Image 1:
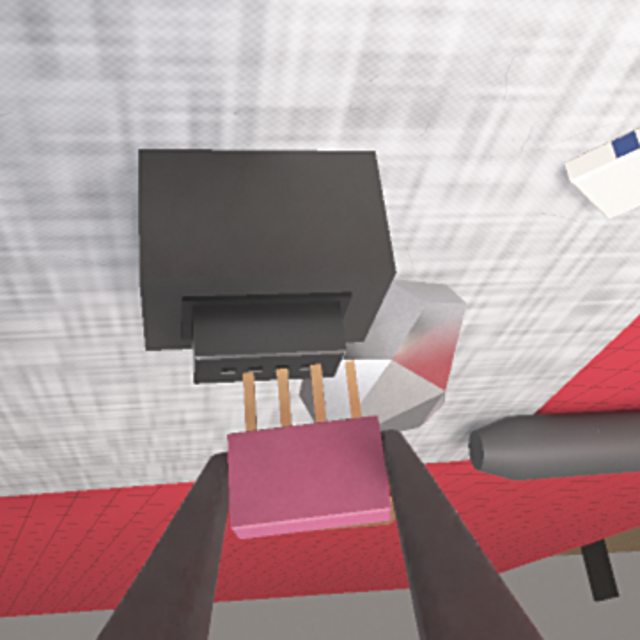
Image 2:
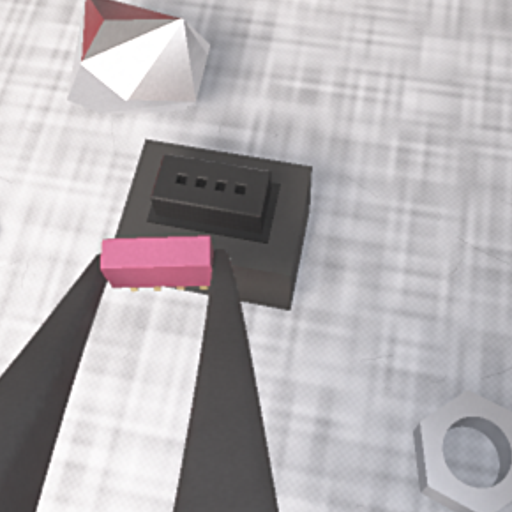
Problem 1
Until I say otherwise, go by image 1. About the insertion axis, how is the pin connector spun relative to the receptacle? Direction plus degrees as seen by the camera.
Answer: CCW 13.0°

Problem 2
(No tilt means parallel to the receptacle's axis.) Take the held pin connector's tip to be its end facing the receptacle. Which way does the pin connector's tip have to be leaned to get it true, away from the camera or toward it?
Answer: Toward

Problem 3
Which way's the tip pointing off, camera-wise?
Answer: Away from the camera.

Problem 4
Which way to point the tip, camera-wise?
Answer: Toward the camera.

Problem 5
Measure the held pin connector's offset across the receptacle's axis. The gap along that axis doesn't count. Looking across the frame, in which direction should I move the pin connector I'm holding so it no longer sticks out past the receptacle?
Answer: To the left.

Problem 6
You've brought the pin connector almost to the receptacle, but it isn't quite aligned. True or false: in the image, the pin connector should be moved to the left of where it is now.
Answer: True

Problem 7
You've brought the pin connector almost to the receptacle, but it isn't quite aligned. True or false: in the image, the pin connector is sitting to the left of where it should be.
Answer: False

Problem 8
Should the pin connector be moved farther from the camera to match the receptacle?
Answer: Yes

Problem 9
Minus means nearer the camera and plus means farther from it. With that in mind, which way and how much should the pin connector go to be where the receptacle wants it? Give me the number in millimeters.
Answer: +33 mm
